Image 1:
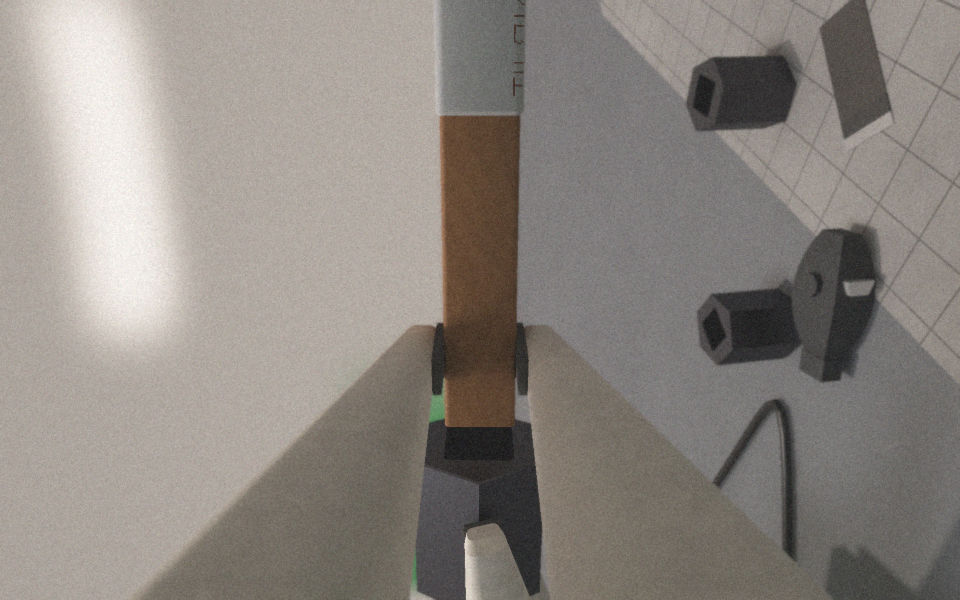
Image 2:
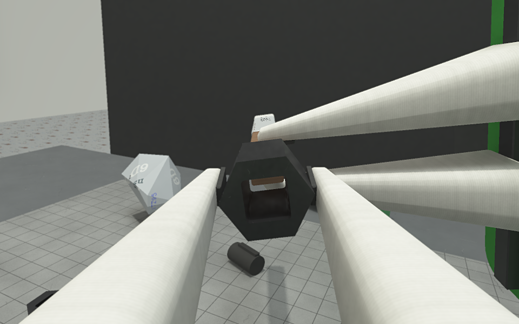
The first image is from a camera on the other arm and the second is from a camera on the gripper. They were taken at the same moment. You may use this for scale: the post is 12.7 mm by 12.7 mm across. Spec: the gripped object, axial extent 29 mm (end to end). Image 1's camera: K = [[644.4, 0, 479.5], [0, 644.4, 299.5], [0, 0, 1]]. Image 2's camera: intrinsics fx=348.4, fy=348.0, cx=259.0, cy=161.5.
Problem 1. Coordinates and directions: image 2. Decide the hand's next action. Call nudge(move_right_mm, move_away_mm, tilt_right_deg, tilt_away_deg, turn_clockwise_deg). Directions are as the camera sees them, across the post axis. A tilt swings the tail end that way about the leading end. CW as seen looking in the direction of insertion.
nudge(0.0, 0.1, 0, 0, 0)
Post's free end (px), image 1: (480, 410)
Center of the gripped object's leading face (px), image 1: (479, 441)
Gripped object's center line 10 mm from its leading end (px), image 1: (478, 486)
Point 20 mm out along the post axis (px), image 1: (480, 501)
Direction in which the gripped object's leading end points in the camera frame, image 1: [0.01, -0.95, -0.30]
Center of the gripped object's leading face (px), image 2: (266, 172)
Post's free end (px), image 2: (266, 168)
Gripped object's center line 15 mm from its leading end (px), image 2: (266, 185)
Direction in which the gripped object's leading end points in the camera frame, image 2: [0.02, -0.24, 0.97]
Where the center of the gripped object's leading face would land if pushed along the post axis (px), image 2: (265, 168)
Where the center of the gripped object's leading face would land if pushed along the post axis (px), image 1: (479, 410)
